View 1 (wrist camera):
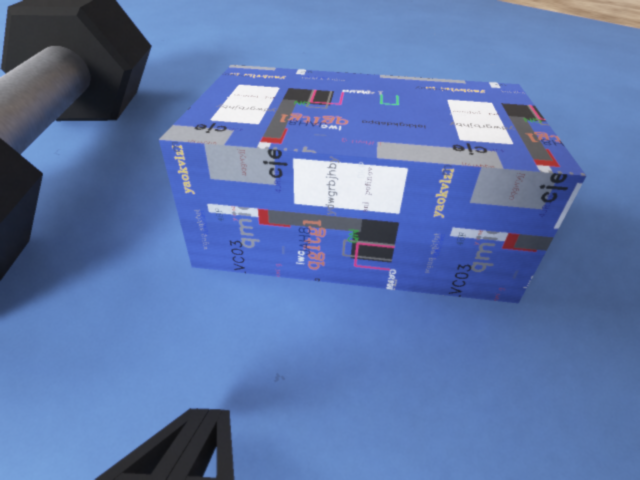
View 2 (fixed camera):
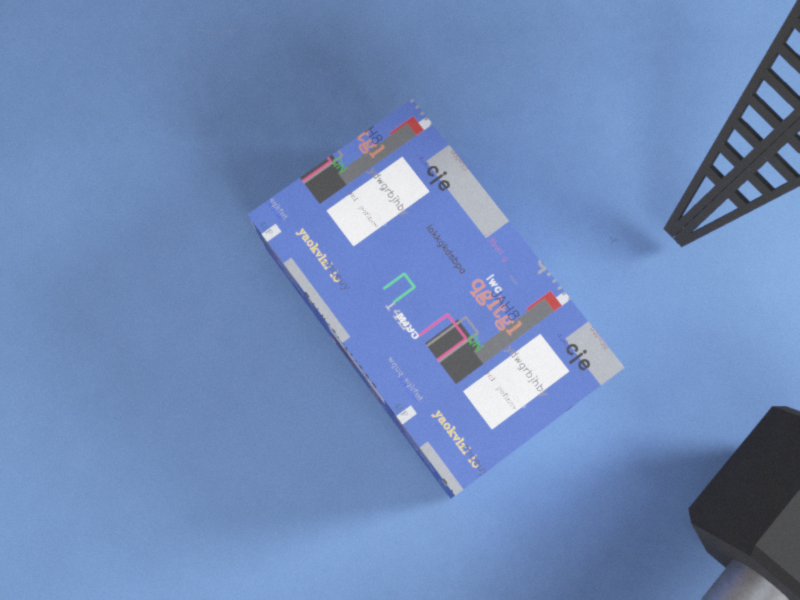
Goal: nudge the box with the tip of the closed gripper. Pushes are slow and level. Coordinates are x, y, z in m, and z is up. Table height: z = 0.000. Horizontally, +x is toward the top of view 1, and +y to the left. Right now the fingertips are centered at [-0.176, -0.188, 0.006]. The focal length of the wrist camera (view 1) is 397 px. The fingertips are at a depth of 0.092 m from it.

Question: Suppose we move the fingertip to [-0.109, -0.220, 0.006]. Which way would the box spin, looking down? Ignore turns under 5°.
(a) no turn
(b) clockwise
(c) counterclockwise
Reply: a

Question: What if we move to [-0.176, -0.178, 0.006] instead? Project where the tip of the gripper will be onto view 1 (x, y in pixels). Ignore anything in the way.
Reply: [168, 420]
